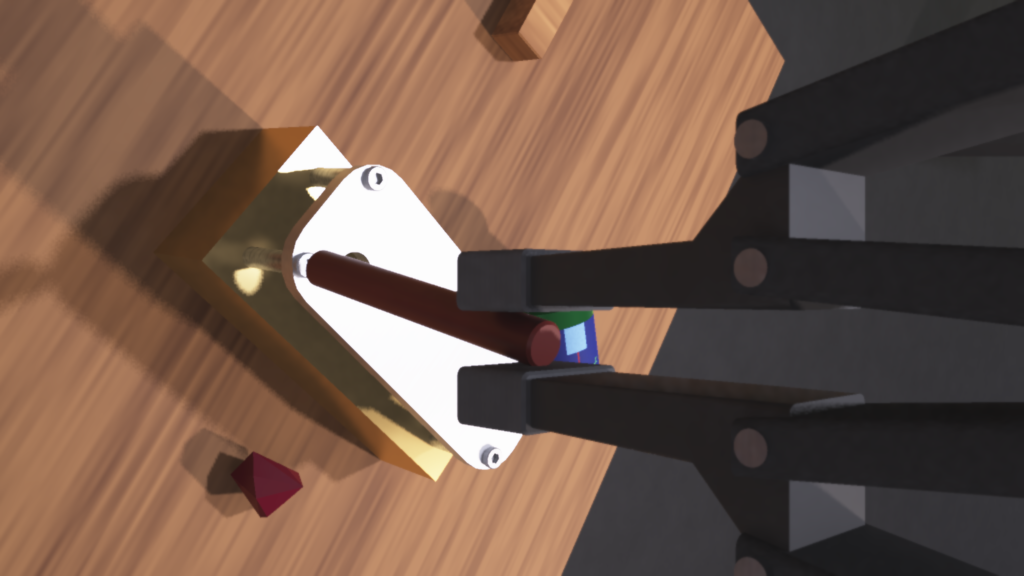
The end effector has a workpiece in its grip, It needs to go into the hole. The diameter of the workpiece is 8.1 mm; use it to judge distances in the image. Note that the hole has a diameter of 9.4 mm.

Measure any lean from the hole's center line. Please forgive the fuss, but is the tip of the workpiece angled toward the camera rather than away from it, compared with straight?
Yes
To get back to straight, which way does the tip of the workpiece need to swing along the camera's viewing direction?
Away from the camera
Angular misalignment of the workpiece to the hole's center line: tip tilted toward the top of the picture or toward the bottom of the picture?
up
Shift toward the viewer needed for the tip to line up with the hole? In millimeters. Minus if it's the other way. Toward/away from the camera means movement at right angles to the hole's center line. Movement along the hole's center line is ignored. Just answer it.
-14
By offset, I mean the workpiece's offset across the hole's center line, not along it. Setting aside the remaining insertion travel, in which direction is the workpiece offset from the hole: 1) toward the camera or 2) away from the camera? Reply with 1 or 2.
1
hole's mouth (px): (354, 271)
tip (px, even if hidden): (320, 267)
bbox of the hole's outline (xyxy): [336, 251, 371, 292]
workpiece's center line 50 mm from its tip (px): (480, 323)
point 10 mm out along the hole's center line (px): (380, 275)
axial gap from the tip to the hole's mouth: 8 mm
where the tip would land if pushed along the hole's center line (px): (299, 264)
